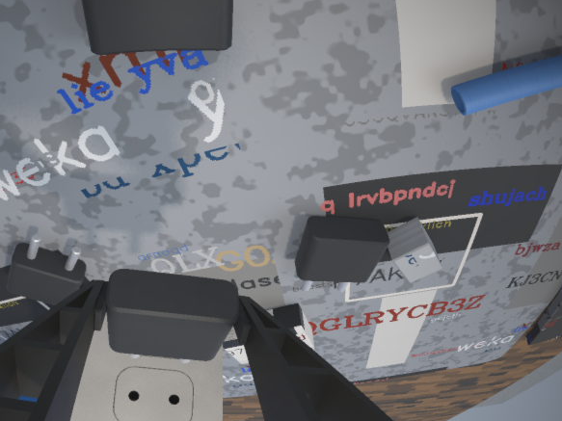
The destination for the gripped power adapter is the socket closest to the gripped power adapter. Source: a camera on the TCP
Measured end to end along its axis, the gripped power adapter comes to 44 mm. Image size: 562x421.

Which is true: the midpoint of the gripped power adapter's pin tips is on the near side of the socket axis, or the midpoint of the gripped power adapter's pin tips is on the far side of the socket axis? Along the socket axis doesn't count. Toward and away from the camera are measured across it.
Far side
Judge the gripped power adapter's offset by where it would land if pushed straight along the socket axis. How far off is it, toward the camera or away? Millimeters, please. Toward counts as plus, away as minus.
-5 mm
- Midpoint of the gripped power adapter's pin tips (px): [159, 356]
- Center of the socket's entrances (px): [154, 397]
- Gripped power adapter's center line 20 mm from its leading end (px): [165, 332]
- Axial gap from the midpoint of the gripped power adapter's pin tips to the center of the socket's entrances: 40 mm
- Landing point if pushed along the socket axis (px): [151, 387]
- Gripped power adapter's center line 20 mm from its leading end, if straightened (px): [165, 333]
